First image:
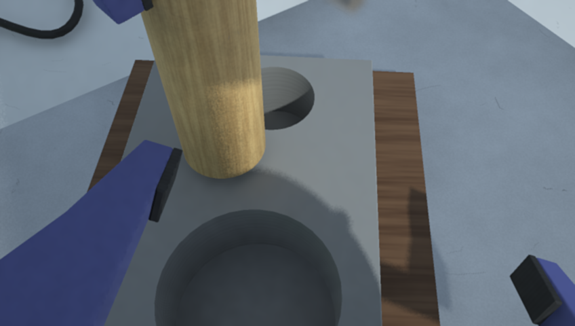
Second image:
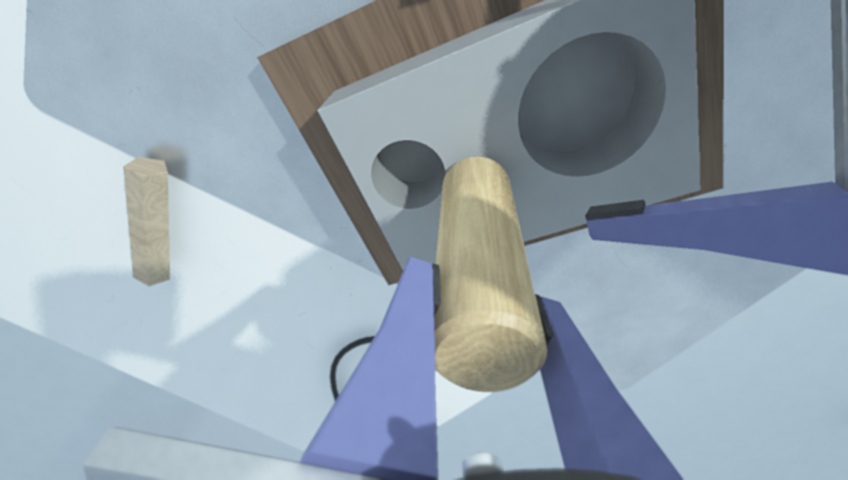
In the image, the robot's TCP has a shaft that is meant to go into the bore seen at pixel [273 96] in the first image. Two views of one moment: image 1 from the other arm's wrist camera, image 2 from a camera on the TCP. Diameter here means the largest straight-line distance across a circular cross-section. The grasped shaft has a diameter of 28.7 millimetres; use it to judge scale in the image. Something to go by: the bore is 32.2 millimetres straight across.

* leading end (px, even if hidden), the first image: [225, 148]
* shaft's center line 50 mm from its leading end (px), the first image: [204, 33]
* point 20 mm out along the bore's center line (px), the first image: [270, 58]
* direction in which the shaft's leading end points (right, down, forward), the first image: [-0.01, 0.59, 0.81]
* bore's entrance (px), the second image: [408, 176]
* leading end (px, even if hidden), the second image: [475, 186]
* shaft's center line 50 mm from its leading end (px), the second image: [480, 254]
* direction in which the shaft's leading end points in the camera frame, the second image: [0.08, -0.56, 0.83]
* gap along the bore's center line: 0.07 cm
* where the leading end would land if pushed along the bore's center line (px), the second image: [475, 185]
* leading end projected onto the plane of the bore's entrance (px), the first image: [225, 149]
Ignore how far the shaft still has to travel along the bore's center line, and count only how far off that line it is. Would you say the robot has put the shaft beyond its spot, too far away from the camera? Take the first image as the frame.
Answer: No
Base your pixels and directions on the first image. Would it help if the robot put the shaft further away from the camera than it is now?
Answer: Yes
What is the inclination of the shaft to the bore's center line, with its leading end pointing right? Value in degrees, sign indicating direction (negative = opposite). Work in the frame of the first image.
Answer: -1
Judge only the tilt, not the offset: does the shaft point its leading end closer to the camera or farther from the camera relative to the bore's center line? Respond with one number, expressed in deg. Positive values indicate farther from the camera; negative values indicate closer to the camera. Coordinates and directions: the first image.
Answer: -2
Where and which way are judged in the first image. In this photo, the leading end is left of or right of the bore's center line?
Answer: left
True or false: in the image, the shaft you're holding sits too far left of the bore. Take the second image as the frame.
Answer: False
